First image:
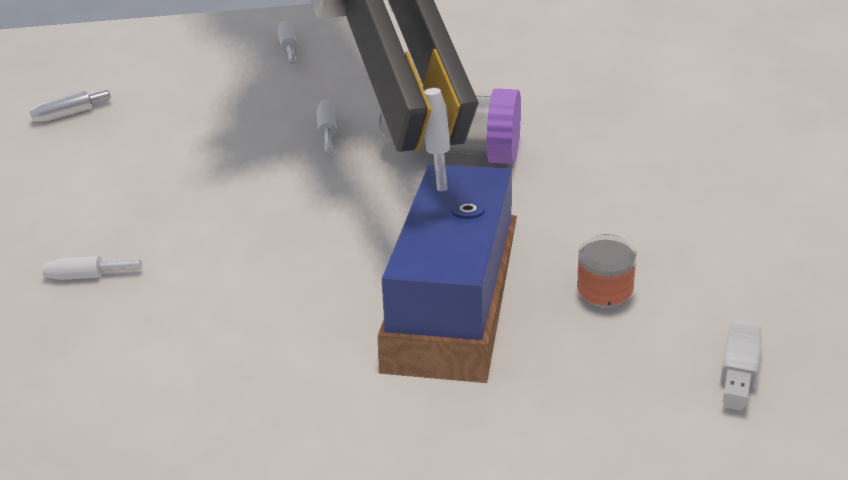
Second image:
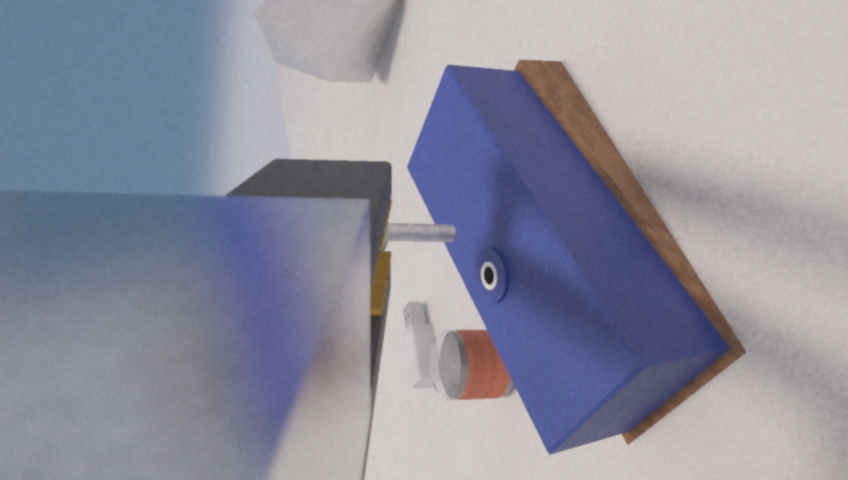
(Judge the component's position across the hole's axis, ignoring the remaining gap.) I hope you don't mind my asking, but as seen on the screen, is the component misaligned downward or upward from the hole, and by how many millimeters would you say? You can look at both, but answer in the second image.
Upward, 10 mm

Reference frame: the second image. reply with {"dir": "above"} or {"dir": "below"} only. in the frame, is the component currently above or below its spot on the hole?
{"dir": "above"}

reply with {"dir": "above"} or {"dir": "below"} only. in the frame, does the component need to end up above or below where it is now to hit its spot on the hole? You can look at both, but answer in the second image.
{"dir": "below"}

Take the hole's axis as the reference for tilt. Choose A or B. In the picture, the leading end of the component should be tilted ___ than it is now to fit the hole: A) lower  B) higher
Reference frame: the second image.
B

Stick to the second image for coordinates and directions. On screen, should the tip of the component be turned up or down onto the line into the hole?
up

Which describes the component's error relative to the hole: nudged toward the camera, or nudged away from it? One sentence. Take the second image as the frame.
It's nudged toward the camera.

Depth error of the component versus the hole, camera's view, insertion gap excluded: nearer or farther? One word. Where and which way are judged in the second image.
nearer

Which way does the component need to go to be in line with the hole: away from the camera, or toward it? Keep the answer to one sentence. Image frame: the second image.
It needs to go away from the camera.
